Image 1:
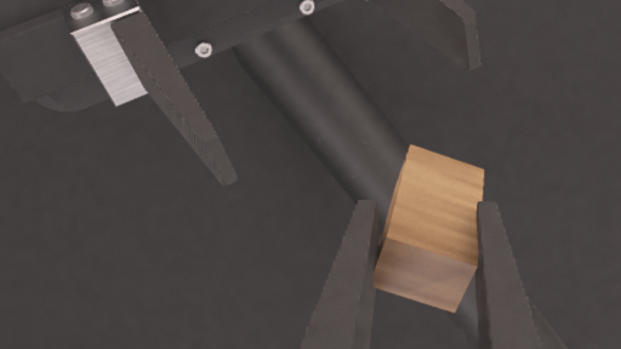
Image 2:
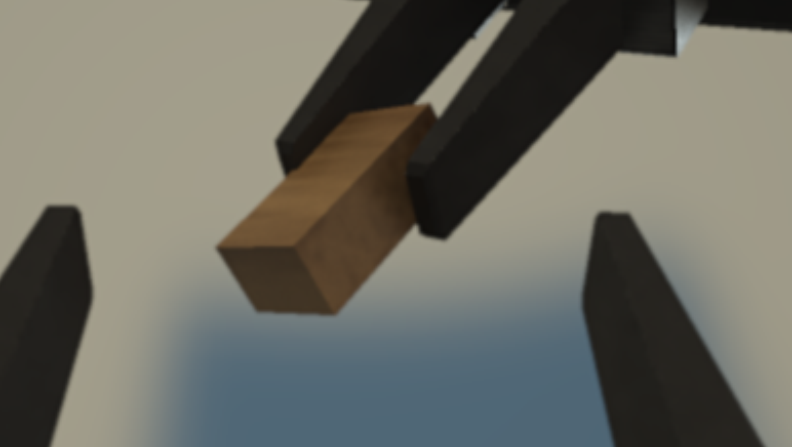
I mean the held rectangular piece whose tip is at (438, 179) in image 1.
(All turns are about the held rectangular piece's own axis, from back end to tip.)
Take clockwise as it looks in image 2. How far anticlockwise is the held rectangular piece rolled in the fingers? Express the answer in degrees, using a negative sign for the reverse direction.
18
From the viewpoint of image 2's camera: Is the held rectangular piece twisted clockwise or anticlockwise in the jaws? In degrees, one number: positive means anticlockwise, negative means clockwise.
18
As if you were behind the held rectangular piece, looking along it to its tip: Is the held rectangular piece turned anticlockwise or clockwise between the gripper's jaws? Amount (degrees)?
18 deg clockwise
